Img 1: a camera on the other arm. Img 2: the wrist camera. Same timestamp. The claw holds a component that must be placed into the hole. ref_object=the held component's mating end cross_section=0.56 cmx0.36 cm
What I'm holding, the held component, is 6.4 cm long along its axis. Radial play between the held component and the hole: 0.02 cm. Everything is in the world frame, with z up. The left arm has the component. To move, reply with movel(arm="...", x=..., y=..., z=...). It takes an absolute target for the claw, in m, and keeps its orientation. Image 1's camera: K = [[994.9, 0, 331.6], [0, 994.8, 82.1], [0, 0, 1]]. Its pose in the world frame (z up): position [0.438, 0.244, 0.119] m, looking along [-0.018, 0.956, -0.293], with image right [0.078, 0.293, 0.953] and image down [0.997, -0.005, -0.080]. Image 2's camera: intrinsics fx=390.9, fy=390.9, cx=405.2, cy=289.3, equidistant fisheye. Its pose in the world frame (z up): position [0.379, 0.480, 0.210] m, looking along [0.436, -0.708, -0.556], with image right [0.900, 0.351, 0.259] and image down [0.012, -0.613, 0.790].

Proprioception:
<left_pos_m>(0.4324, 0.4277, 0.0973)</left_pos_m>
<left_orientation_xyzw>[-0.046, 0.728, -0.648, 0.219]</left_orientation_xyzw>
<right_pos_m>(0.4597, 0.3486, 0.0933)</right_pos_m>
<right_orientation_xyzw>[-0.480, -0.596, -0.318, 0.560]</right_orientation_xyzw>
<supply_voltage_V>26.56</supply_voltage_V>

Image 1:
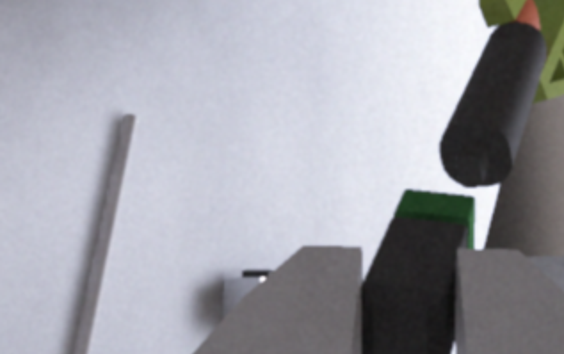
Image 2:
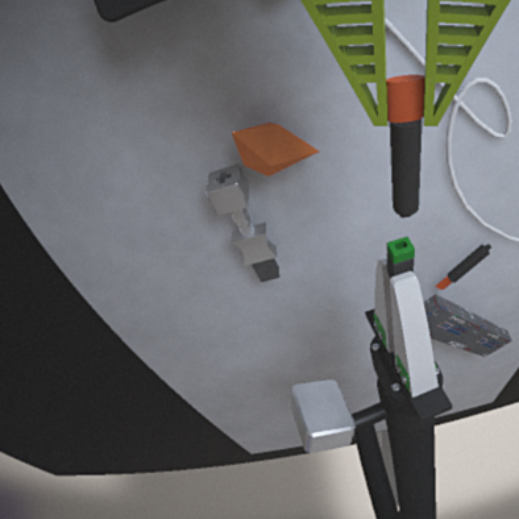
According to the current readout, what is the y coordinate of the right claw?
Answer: 0.3486
